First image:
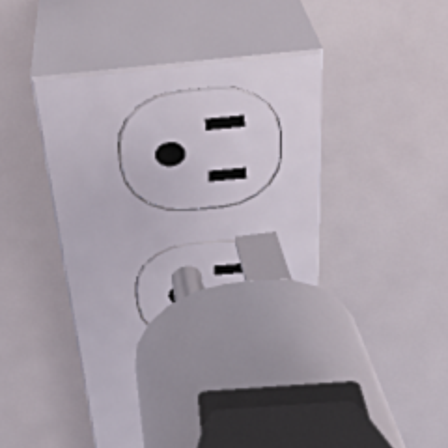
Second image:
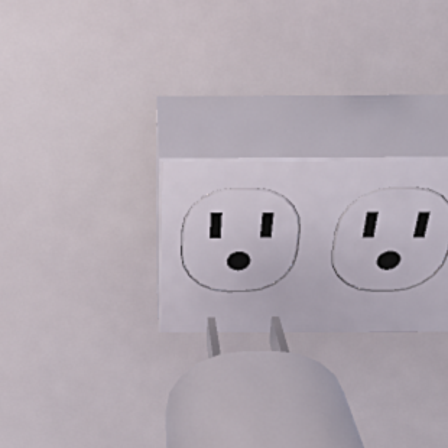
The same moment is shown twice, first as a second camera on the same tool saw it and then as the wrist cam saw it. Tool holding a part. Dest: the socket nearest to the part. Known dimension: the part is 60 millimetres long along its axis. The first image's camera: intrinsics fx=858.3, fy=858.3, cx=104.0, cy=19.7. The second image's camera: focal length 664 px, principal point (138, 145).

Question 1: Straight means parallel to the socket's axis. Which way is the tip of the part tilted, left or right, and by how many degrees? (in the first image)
Left, 3 degrees
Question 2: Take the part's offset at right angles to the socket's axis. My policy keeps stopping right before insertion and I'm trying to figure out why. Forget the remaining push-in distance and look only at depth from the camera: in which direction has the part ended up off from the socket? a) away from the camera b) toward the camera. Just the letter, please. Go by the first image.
b
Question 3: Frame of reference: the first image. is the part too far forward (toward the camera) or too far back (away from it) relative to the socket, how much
too far forward, 5 mm
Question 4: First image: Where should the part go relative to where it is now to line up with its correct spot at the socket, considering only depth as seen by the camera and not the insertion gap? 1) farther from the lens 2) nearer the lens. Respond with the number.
1
